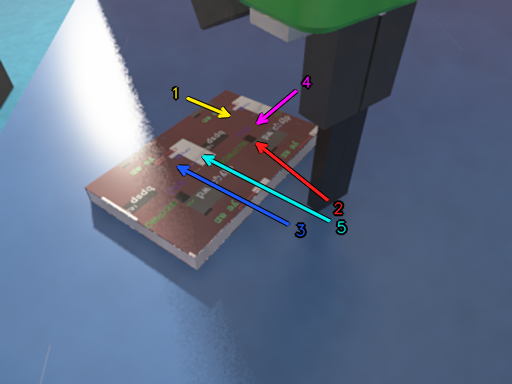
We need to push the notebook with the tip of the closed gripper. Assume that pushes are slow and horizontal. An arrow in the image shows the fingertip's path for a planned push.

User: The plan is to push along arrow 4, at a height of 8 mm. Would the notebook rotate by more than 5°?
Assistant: No.
